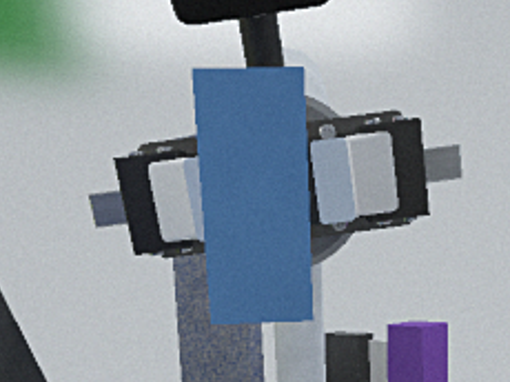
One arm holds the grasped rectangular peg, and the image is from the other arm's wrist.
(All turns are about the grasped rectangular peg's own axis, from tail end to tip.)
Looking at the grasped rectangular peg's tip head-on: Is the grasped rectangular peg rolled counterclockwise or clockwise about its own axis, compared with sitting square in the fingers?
Clockwise
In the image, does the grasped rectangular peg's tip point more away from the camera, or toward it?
Toward
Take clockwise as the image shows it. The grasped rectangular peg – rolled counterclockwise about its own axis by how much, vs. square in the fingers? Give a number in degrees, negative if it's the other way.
-6
